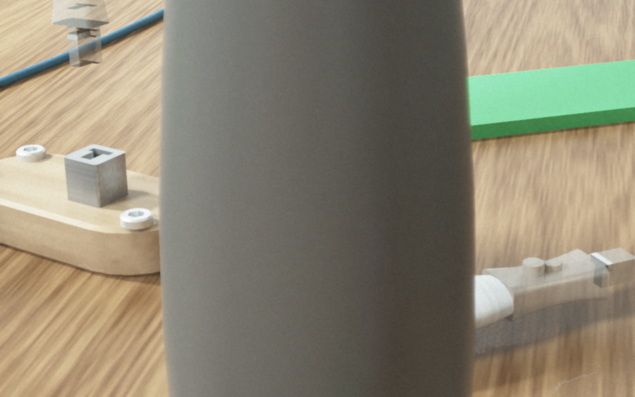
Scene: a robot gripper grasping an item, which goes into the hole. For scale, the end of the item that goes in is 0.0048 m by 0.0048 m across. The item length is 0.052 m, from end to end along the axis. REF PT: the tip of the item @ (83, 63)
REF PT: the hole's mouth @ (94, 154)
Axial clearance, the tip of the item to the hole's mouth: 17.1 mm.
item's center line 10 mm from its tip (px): (79, 9)
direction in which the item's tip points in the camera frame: [0.02, 0.94, 0.34]
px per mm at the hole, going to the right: 5.4
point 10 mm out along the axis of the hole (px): (90, 103)
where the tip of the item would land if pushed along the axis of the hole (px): (91, 152)
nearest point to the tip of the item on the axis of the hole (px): (87, 65)
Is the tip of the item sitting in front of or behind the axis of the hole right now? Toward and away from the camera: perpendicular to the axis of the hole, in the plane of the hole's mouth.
behind
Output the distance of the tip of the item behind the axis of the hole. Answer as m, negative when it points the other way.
0.0013
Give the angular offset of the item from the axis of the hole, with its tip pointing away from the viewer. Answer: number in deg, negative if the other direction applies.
-2
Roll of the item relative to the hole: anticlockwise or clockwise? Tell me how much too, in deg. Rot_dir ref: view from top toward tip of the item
anticlockwise, 3 degrees
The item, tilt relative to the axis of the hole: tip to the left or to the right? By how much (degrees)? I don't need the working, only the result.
0 degrees
